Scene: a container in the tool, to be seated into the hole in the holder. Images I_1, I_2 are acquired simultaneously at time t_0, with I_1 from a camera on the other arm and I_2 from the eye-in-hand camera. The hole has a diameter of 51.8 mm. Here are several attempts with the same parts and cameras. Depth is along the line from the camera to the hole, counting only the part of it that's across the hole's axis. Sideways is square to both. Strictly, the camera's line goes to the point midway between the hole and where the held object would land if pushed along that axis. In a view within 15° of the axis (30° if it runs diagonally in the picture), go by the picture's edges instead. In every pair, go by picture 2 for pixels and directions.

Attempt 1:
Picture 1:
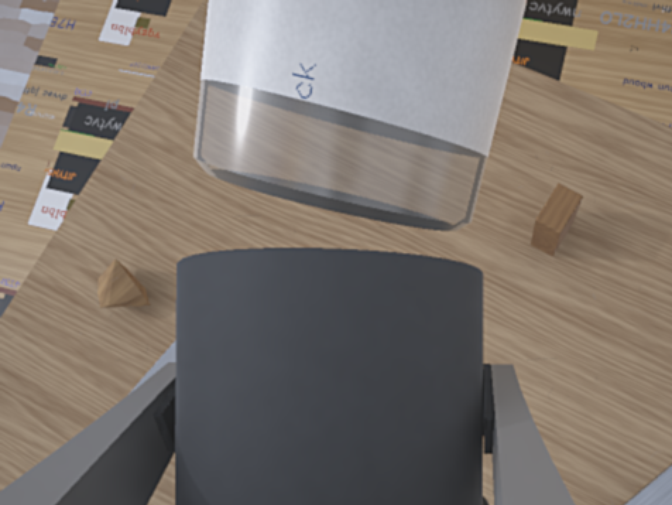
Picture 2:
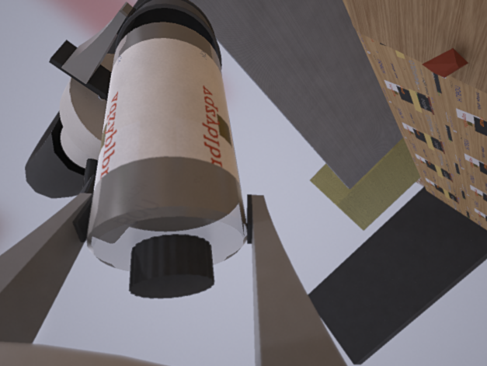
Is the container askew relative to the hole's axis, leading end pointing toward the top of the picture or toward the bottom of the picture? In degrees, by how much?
Up, 21°

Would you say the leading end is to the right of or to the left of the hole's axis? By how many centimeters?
Left, 0.01 cm

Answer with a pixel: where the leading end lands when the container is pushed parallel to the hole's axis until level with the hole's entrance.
[170, 64]

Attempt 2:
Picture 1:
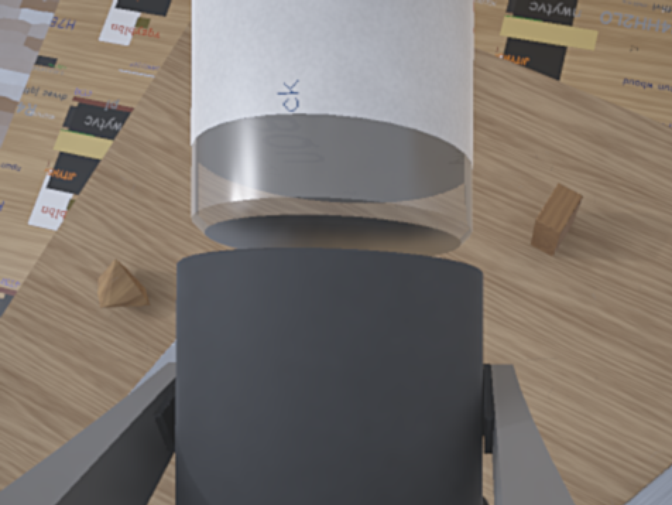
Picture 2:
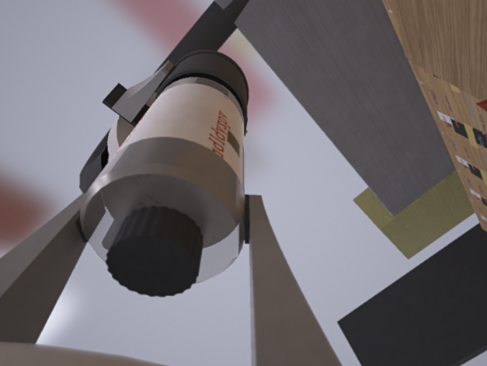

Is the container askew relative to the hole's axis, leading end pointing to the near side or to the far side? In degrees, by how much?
0°

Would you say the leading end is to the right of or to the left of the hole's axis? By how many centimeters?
0.00 cm

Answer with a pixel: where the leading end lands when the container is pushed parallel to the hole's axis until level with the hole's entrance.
[200, 118]

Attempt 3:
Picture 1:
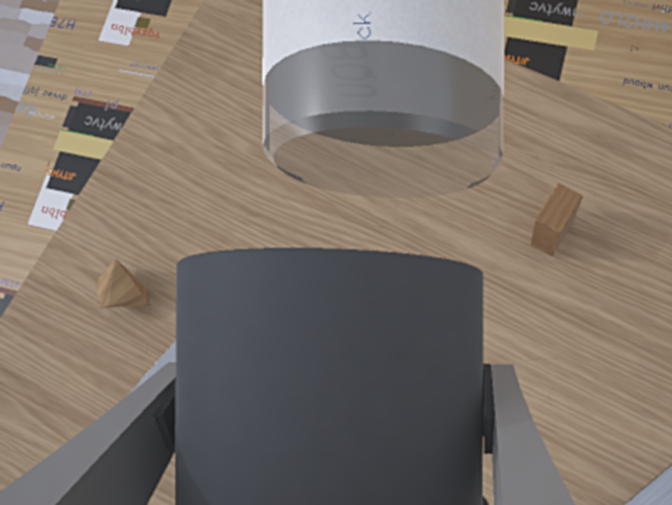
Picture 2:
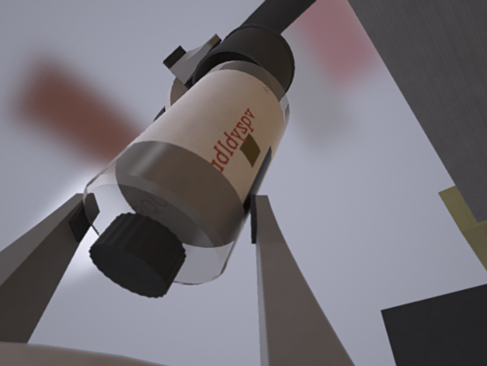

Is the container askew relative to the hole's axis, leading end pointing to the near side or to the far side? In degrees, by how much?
0°

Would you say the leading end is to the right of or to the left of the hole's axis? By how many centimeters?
Right, 0.92 cm

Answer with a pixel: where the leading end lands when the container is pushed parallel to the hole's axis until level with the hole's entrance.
[256, 89]

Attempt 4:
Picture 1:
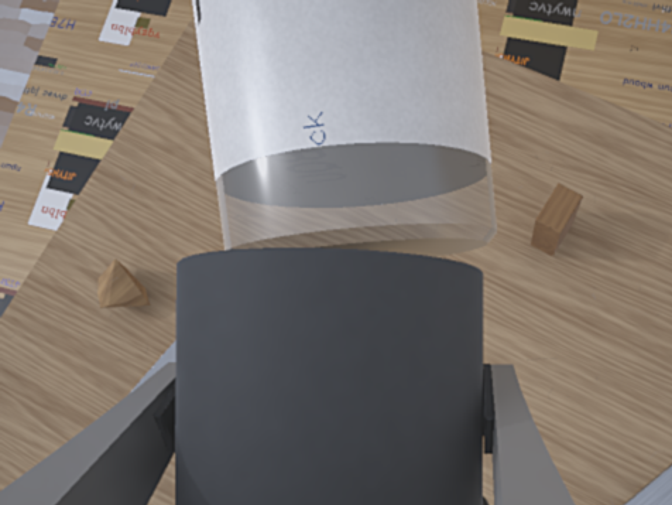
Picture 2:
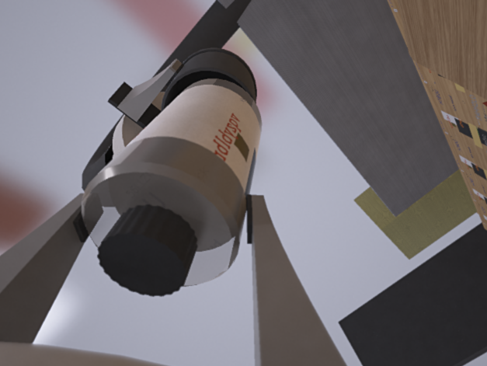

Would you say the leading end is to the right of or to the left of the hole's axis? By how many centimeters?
Right, 0.53 cm

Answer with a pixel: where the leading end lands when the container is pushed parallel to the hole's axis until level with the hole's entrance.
[218, 121]
